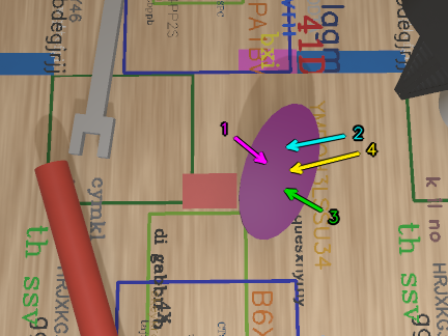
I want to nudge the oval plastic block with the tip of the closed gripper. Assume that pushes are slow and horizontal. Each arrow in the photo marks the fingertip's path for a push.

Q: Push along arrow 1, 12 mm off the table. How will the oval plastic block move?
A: It slides along with almost no turn.
